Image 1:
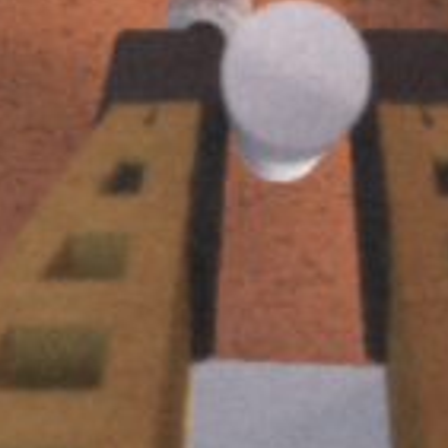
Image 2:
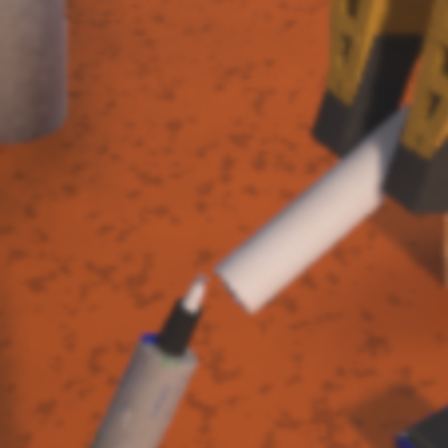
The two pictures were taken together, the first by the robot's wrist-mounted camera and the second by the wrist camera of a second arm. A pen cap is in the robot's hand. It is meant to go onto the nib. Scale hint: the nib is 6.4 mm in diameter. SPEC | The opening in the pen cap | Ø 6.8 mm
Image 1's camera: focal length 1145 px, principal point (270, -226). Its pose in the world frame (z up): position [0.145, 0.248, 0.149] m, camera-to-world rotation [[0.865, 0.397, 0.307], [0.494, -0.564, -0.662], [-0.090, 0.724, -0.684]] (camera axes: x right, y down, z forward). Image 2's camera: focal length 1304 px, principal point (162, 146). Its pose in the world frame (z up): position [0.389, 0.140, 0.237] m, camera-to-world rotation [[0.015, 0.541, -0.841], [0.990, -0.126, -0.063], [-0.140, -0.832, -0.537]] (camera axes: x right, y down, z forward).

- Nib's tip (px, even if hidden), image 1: (194, 101)
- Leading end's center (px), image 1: (279, 133)
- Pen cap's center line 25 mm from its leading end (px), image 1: (284, 113)
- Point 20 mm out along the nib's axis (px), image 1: (178, 196)
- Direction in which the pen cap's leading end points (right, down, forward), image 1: [-0.01, 0.37, 0.93]
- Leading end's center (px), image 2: (231, 292)
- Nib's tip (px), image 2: (202, 277)
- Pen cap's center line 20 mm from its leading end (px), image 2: (314, 221)
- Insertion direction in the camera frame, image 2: [-0.39, 0.88, 0.29]
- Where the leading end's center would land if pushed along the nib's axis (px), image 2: (224, 307)
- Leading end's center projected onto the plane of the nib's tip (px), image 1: (279, 119)
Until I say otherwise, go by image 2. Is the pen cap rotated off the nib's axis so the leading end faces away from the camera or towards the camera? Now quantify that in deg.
25° towards
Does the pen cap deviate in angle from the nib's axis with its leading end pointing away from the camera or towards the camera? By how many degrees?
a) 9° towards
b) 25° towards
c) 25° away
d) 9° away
b
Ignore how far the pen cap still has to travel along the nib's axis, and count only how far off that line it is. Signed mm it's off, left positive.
-6.0 mm
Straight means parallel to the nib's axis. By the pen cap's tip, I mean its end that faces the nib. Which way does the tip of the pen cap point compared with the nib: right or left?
Left
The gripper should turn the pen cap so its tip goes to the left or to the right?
So the tip goes to the right.
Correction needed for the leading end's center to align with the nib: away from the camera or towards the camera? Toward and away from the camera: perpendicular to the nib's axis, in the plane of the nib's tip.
Away
